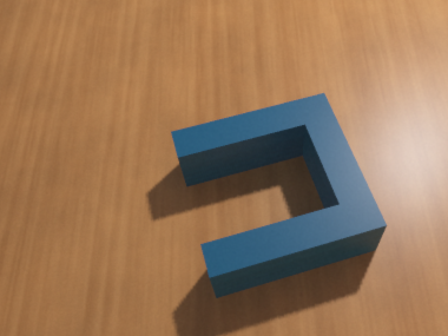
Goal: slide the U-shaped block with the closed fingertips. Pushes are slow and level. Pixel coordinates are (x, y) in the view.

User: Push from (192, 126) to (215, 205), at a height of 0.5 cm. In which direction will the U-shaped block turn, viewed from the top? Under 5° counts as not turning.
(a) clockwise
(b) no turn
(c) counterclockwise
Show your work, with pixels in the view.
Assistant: In the view, it goes mostly down.
The center of mass is at (286, 186). Projected to the push's height, it's at (286, 196).
The push's line passes left of the center of mass.
Pushing down, left of the center of mass, turns it counterclockwise.
Answer: c
